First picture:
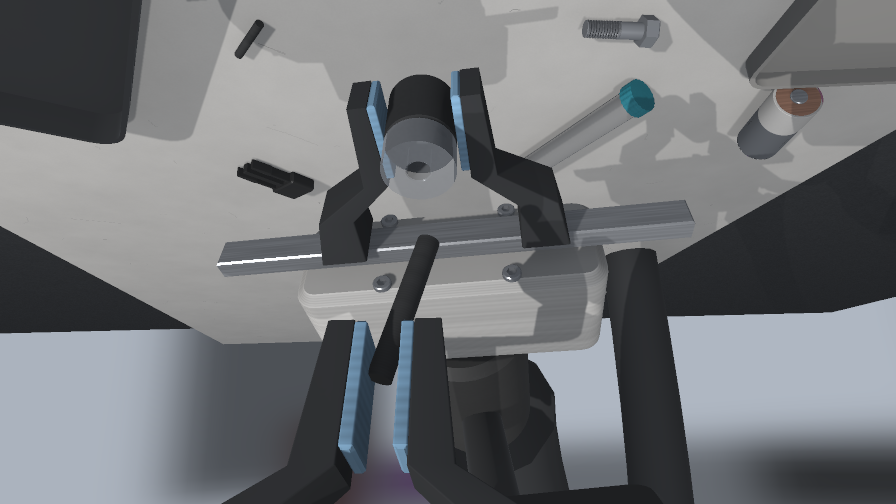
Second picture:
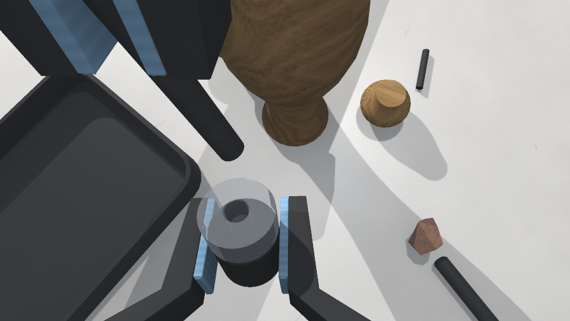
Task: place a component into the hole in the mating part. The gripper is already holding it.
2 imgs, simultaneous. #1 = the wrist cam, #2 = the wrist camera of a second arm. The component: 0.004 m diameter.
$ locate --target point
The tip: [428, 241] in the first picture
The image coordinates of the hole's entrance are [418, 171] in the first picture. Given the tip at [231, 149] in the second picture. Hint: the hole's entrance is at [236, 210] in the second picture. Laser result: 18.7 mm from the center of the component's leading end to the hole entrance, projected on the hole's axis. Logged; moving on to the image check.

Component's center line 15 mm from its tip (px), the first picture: [402, 314]
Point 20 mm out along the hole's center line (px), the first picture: [414, 247]
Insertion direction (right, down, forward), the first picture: [0.00, -0.77, 0.64]
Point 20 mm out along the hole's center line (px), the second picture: [212, 144]
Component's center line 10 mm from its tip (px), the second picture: [195, 105]
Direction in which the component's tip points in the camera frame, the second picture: [0.32, 0.53, 0.78]
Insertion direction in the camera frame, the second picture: [0.06, 0.60, 0.80]
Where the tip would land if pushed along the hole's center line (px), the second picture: [249, 210]
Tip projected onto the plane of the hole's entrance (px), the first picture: [431, 170]
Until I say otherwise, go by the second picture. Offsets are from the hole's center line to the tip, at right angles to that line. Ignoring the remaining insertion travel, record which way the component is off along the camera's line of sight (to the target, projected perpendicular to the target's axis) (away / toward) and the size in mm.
Toward, 1 mm
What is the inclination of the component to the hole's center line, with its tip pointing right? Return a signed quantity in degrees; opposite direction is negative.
16
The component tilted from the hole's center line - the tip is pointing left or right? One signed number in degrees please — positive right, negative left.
16
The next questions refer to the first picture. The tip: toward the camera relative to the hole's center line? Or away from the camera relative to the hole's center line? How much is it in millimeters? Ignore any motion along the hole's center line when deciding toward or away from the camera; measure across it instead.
0 mm
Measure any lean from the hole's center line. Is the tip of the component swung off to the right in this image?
Yes.
